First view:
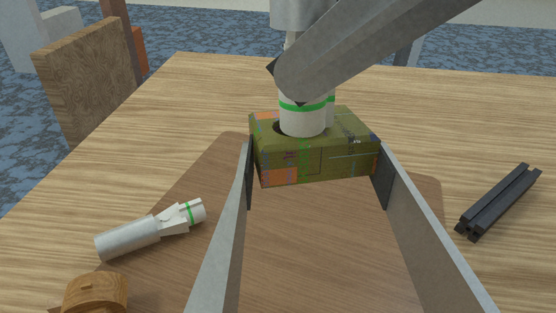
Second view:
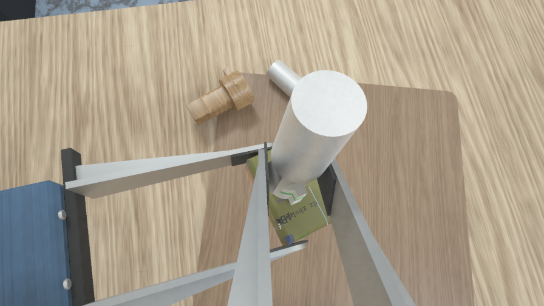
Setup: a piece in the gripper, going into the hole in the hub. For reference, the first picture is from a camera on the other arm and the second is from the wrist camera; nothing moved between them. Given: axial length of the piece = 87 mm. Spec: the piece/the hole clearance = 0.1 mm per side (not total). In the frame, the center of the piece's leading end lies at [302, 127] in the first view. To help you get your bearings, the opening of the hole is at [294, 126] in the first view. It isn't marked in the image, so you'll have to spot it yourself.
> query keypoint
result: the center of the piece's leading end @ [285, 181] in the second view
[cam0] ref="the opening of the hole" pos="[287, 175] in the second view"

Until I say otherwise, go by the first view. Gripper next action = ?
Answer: Swing the piece's back end 2° right, pivoting on its leading end. Turn it 3° counterclockwise, as seen from its back end. Move the piece 3.3 mm left and 2.1 mm farther from the camera. Then slide it straight in.

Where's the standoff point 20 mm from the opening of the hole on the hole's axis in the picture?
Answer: [296, 81]

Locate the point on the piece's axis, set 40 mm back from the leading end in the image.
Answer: [302, 29]

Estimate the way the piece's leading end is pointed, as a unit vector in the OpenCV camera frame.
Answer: [0.04, 0.85, 0.53]

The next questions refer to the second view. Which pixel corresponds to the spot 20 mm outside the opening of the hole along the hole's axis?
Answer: [294, 165]

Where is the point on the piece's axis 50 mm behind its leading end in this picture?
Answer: [303, 148]

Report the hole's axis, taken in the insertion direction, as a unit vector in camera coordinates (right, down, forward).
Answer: [-0.12, 0.32, 0.94]

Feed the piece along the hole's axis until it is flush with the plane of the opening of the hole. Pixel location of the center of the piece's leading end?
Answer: [285, 182]

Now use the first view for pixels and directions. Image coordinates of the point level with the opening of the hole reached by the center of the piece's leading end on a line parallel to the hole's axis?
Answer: [302, 128]
